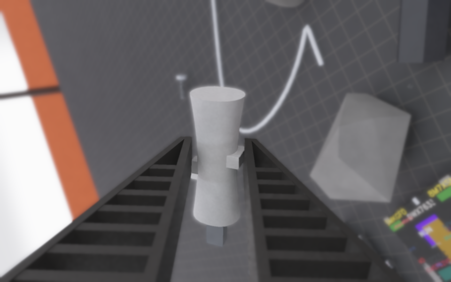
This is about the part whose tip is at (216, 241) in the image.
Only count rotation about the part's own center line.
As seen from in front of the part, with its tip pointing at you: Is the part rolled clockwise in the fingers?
No
